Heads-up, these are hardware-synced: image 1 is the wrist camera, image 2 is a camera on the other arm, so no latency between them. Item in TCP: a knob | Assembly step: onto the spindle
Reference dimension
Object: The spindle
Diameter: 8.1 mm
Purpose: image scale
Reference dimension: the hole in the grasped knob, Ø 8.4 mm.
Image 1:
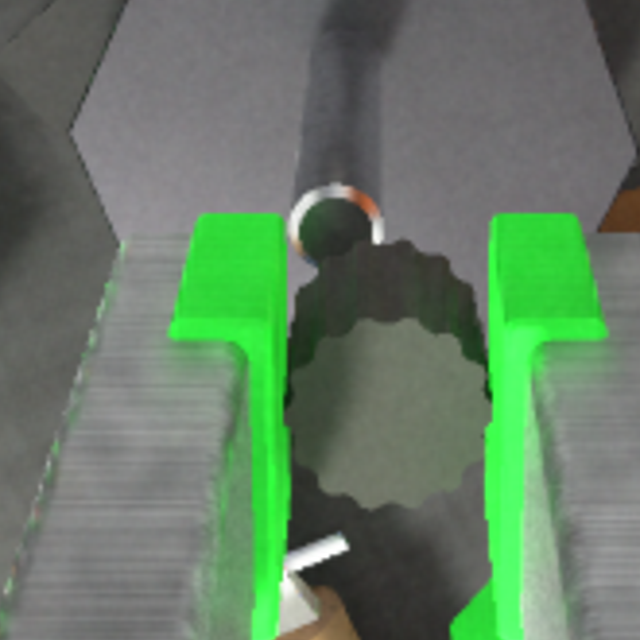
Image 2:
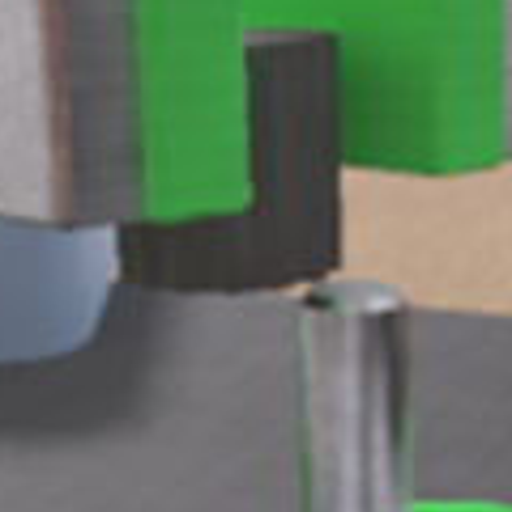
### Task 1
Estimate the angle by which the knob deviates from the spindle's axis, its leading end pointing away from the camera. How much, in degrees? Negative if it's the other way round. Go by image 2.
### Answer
1

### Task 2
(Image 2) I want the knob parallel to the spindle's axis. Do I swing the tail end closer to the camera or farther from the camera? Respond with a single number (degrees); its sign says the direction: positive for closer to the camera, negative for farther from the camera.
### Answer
-1

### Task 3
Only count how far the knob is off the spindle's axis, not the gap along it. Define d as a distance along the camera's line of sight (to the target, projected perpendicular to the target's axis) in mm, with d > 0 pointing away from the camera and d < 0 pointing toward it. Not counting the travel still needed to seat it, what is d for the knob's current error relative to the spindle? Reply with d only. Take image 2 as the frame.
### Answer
4

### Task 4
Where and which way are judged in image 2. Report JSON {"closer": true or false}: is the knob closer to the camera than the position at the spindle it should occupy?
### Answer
{"closer": false}

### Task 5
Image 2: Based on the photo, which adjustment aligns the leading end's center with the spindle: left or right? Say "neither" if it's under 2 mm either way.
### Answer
Right

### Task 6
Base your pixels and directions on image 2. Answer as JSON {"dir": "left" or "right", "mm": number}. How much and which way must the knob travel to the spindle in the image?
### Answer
{"dir": "right", "mm": 9}
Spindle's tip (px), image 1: [335, 232]
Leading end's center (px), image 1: [385, 328]
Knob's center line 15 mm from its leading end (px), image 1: [388, 403]
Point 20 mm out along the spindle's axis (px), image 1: [330, 329]
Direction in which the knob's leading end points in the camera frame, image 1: [-0.02, -0.28, 0.96]
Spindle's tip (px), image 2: [352, 288]
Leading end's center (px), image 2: [230, 269]
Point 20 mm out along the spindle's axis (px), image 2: [346, 4]
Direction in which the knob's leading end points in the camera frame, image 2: [0.04, 0.97, 0.26]
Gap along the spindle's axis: 1 mm
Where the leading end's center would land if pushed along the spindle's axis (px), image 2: [231, 281]
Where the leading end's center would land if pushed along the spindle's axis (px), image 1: [385, 323]

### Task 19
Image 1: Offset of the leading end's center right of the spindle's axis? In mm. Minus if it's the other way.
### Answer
4

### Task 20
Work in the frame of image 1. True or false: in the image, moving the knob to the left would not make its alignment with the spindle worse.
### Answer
True
